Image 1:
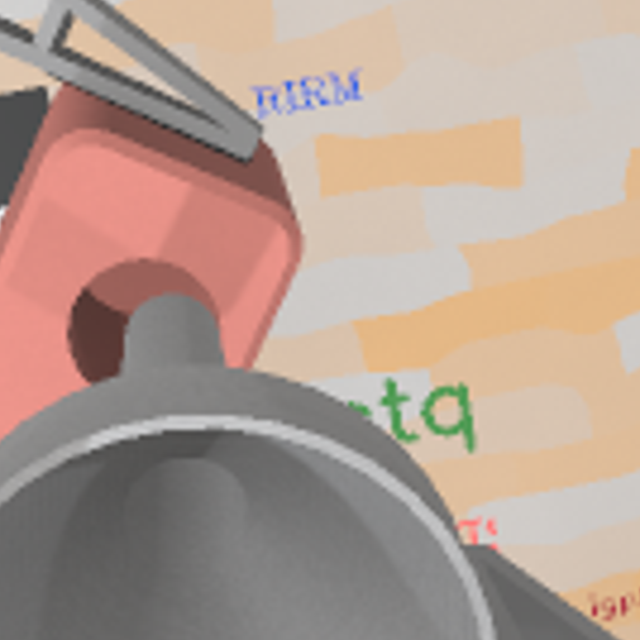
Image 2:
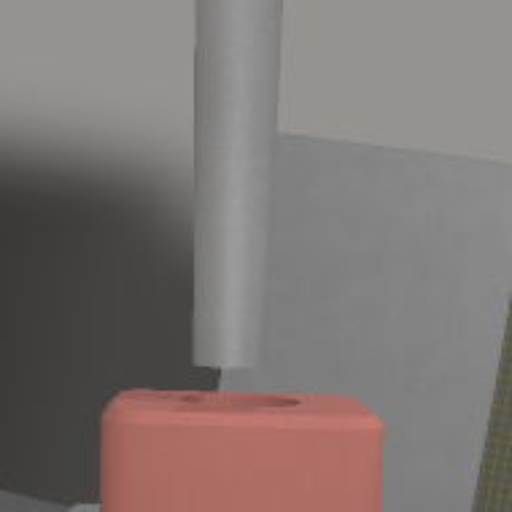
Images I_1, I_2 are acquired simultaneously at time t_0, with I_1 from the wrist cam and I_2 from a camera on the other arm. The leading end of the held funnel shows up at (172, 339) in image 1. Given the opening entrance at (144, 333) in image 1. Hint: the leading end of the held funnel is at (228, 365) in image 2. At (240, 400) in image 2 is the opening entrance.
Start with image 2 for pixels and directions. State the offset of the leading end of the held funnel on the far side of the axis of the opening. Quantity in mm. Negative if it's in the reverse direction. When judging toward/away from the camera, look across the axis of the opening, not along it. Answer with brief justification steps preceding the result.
Image 2: tip at (228, 365), opening at (240, 400)
Image 1: tip at (172, 339), opening at (144, 333)
Let g be the gap along the axis, d the offset away from image 2's camera, and s the offset to the right in image 2
s ≈ -1.6 mm
In image 2 it looks 4.3 mm out along the axis: 0.99 g + 0.1 d = 4.3
In image 1 it looks 2.5 mm across the axis (right is positive): 0.89 d - 0.46 s = 2.5
Solving: g = 4.1 mm, d = 2.0 mm
So: 2.0
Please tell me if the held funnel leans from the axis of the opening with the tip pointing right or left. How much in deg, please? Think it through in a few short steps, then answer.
Tip at (228, 365)
30 mm back along its center line: (235, 119)
If it were straight, that would be at (236, 119)
The difference has a component of 0.3 px left
At about 8.21 px/mm, that's 0.3 / 8.21 = 0.0 mm
Its rear end leans asin(0.0 / 30) = 0° that way
So: 0°
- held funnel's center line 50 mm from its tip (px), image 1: (187, 530)
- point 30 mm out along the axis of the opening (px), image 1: (147, 433)
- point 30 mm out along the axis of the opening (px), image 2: (248, 151)
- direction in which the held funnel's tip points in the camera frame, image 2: [-0.03, 1.00, 0.09]
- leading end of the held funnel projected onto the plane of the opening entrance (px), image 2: (227, 398)
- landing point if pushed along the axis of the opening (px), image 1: (171, 327)
